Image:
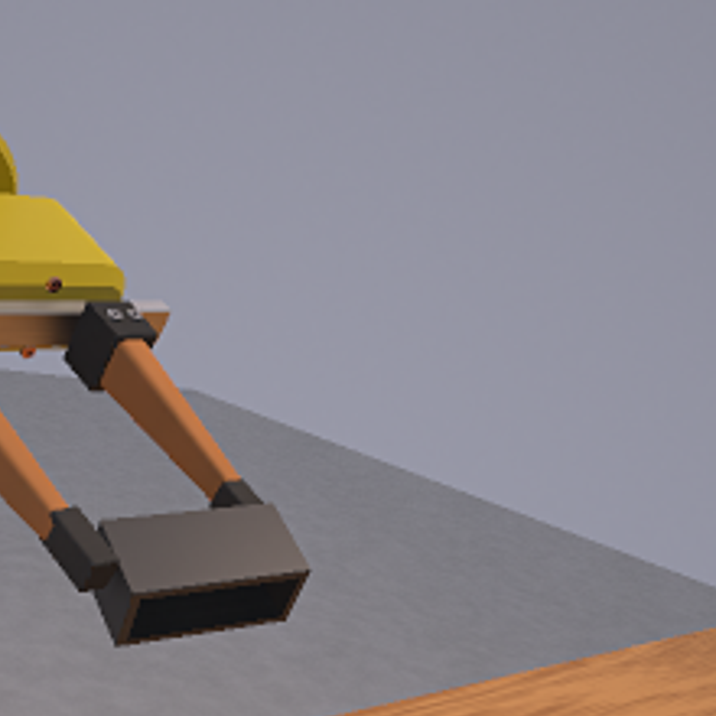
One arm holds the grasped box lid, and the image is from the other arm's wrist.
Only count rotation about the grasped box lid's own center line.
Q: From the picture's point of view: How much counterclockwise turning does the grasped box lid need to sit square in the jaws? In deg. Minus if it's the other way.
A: -12
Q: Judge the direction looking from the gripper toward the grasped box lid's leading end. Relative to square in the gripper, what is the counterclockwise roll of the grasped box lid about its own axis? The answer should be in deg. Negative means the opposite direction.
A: -12
